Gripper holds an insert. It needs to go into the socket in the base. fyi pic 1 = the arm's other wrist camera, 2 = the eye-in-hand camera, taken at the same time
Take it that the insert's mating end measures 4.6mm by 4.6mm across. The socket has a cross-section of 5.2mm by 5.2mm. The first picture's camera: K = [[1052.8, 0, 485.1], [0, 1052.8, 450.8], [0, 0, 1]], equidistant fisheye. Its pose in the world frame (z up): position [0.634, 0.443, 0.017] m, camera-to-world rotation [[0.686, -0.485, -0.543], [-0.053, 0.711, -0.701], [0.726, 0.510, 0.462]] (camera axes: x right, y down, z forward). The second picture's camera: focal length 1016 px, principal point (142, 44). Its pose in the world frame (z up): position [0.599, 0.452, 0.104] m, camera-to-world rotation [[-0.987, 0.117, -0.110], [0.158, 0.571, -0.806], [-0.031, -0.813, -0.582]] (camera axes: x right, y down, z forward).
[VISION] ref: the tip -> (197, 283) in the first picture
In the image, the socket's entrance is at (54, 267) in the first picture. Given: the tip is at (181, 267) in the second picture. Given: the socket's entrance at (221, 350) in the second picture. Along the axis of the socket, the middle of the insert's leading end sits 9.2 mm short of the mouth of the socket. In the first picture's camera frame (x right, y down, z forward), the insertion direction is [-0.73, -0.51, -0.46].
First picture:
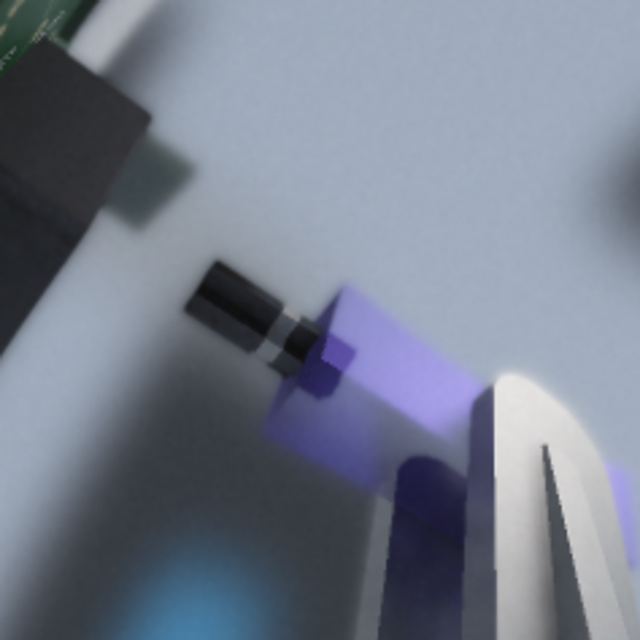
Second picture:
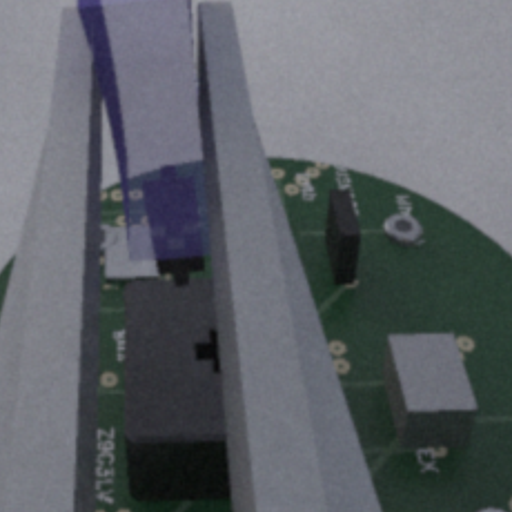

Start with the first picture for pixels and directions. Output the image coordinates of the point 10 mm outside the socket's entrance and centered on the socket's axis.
(170, 345)
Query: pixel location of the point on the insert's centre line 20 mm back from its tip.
(424, 431)
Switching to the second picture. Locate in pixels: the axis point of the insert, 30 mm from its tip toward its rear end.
(145, 33)
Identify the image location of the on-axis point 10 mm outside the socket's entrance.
(223, 281)
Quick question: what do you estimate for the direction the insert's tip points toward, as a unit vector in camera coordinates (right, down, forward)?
[0.12, 0.75, 0.66]
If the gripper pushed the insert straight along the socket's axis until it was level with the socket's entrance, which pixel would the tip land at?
(182, 329)
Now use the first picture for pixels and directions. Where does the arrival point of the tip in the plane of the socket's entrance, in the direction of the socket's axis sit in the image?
(92, 211)
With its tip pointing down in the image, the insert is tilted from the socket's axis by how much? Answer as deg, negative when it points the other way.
+1
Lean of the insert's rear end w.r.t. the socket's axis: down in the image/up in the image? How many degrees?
Up, 1°
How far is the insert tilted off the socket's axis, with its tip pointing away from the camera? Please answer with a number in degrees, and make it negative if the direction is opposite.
+7
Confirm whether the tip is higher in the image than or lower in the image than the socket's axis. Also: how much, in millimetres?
Higher, 4.7 mm
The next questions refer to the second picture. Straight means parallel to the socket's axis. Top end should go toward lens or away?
away
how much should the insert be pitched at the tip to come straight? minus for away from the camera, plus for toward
+6°
